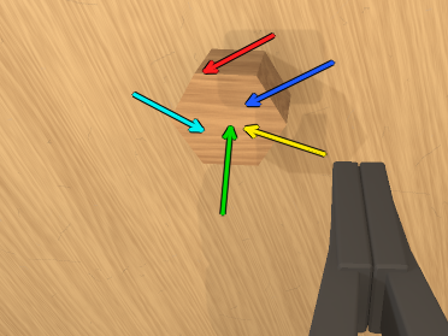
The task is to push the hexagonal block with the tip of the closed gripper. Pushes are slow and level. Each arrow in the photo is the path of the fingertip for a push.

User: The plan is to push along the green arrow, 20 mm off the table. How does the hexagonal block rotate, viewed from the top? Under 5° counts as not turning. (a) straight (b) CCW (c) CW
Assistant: a
